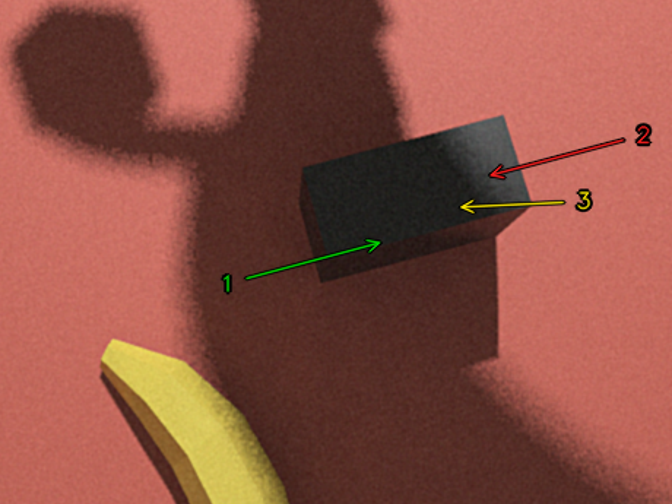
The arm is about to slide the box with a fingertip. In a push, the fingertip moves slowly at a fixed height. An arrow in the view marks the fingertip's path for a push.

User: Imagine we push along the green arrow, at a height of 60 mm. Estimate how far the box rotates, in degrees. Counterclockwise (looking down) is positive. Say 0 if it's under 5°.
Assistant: 12
